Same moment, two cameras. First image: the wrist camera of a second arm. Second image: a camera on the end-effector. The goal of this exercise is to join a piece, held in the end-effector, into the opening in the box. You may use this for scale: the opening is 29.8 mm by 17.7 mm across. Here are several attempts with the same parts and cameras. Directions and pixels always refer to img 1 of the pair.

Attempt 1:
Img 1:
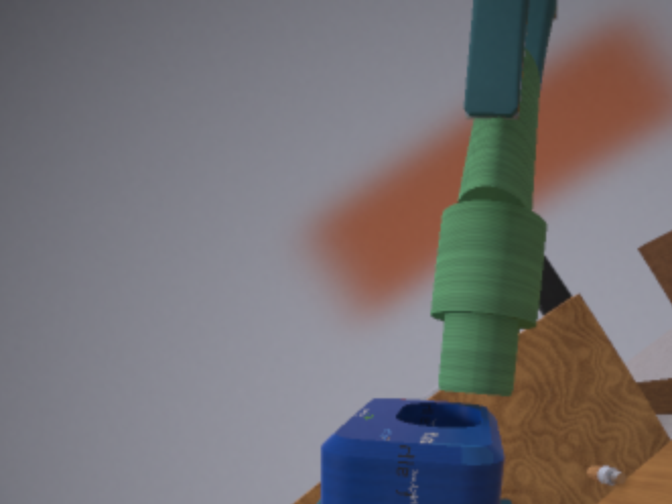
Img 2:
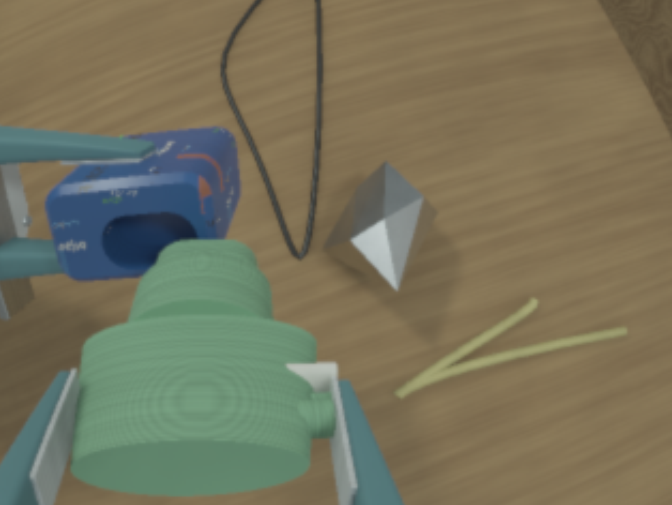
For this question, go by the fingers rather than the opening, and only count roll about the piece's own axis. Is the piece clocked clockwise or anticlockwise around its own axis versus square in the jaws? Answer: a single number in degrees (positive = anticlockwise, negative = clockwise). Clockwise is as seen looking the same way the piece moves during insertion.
3
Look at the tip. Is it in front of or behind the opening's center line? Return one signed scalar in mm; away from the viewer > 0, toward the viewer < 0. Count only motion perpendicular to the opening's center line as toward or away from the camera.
17
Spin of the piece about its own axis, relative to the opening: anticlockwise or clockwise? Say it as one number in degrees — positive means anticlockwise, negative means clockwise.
-5
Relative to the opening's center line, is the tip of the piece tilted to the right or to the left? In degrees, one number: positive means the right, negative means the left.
-1
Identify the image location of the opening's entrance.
(440, 413)
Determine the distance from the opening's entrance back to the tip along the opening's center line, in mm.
3 mm

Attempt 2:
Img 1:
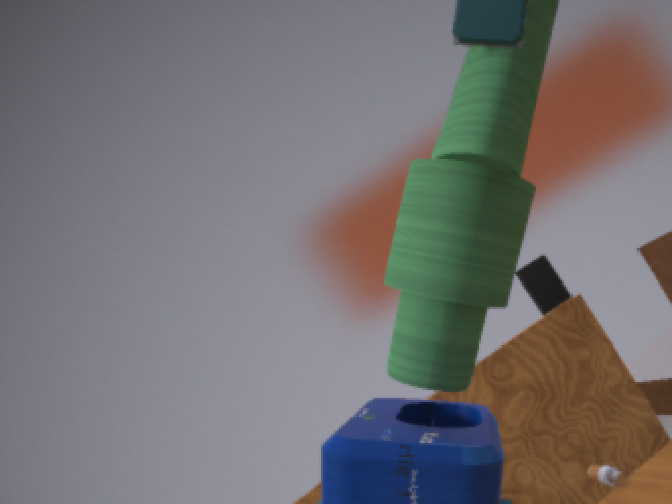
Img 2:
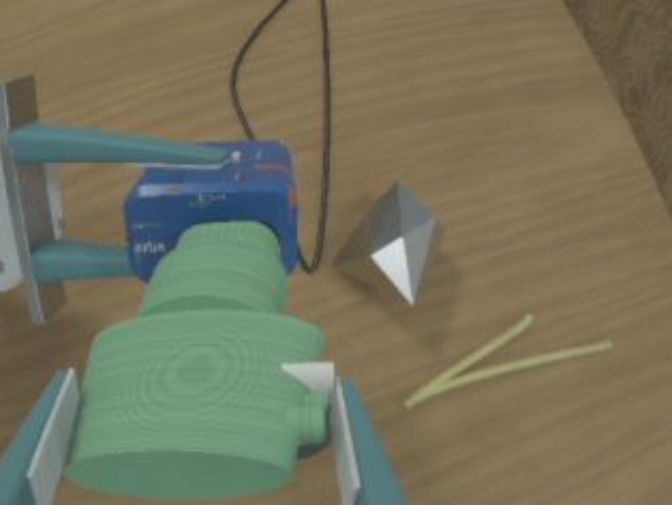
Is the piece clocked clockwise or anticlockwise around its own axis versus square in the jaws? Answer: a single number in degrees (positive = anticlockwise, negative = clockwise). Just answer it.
9
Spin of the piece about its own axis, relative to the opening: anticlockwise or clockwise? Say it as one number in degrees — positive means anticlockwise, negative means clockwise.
5
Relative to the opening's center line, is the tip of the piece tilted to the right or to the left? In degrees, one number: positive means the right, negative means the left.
-7
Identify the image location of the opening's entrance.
(440, 413)
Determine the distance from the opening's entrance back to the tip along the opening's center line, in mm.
8 mm

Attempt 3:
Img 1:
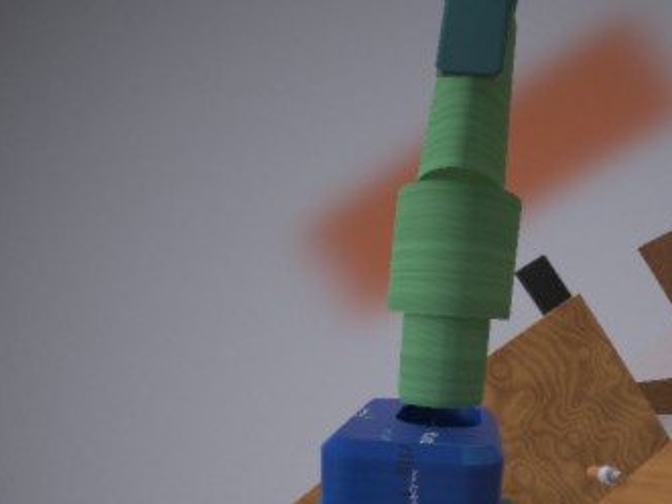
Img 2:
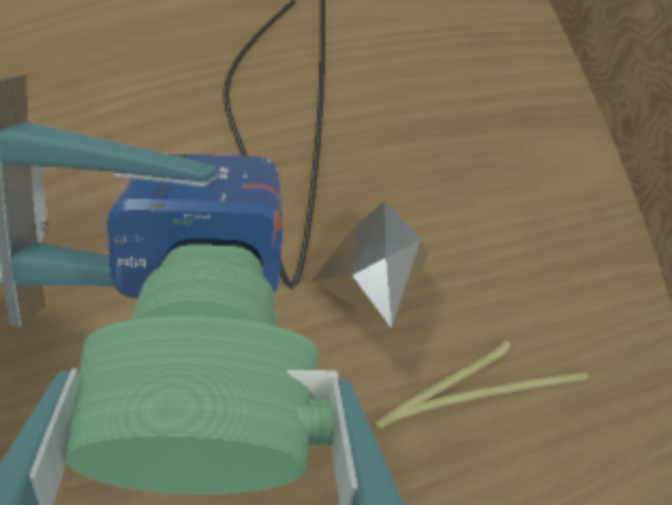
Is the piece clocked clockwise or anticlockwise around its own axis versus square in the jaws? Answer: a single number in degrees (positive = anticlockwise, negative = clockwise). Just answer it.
0
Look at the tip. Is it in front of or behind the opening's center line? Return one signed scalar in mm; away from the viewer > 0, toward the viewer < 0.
0
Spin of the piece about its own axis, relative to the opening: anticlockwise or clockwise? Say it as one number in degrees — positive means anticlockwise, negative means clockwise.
0
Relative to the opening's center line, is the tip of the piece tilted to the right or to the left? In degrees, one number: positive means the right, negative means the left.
0
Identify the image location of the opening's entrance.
(440, 413)
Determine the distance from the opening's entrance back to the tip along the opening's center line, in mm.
4 mm

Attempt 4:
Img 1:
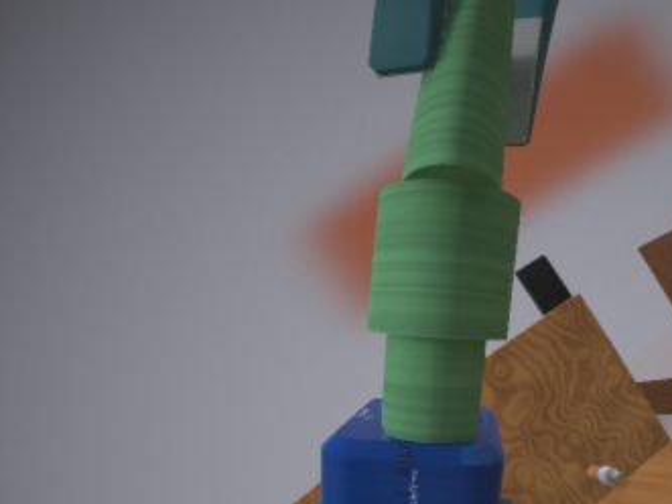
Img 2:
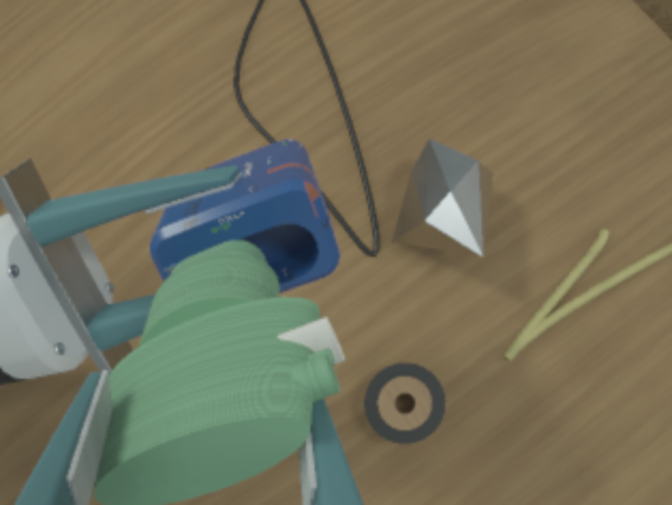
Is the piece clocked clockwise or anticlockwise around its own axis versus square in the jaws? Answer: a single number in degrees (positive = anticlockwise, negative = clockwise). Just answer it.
26
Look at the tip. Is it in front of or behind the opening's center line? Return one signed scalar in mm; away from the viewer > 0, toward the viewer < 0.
-15
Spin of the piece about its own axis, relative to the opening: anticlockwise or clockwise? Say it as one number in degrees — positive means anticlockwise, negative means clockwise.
2
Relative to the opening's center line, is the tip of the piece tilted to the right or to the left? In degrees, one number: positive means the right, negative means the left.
0
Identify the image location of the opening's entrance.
(440, 413)
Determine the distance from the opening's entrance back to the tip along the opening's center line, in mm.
0 mm

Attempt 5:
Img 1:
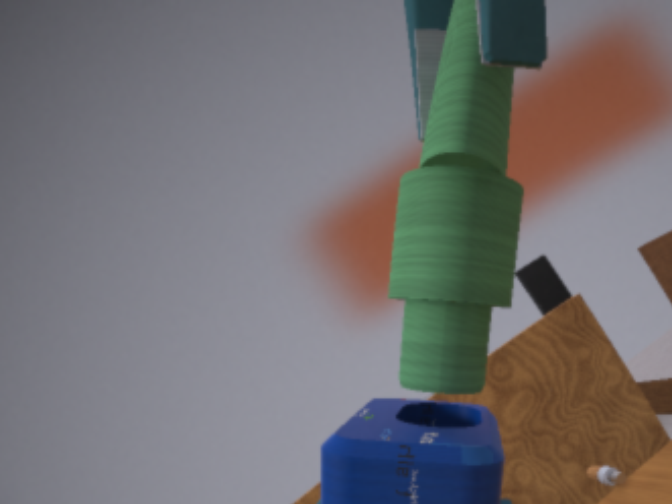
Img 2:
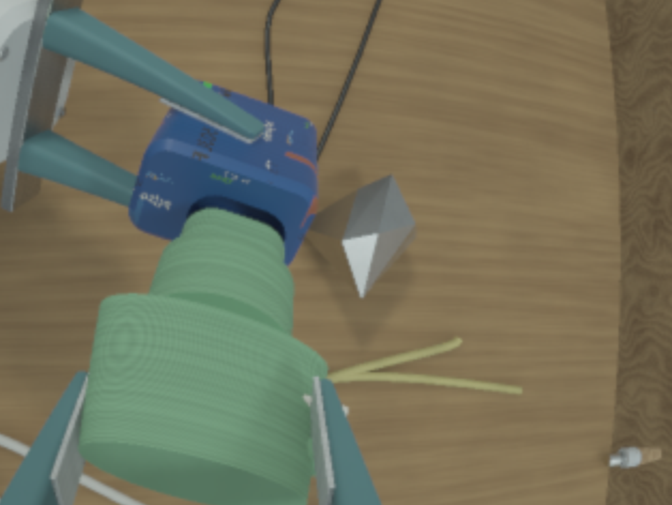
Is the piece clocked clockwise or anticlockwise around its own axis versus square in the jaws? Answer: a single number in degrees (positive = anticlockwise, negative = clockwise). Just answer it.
-17
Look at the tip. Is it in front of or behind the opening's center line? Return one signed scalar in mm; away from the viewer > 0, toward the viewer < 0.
0
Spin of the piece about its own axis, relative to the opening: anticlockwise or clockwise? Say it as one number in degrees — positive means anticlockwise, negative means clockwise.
0
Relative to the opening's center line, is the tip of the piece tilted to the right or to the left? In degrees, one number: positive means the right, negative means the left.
0
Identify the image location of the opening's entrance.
(440, 413)
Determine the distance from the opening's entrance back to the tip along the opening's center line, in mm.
6 mm

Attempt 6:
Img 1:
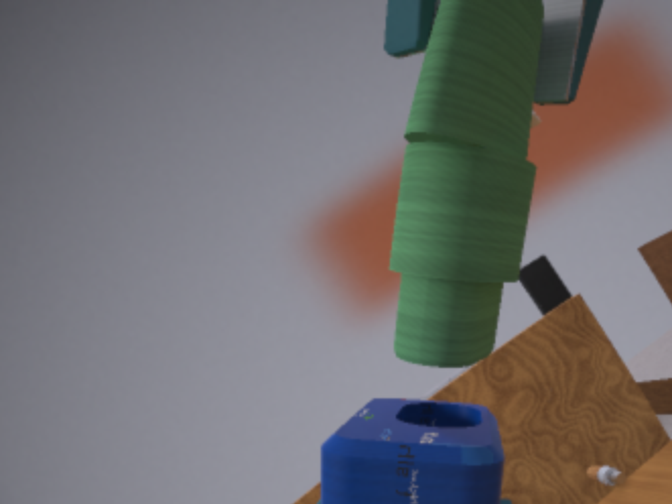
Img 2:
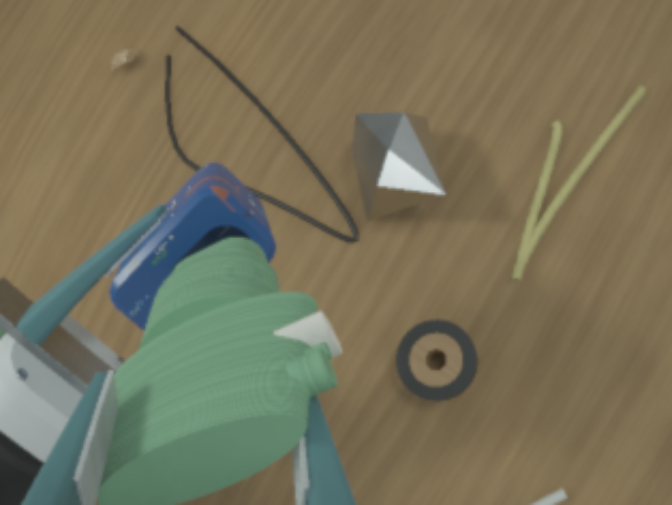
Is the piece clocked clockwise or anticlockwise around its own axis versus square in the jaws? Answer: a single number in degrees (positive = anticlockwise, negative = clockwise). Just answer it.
30
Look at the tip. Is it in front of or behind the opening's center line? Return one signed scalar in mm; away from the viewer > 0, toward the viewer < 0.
3
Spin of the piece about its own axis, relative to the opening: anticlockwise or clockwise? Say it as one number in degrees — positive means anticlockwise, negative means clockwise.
-17
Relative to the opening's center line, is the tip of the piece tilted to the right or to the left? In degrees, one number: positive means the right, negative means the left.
-2
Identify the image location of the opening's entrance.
(440, 413)
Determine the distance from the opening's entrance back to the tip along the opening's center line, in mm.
13 mm
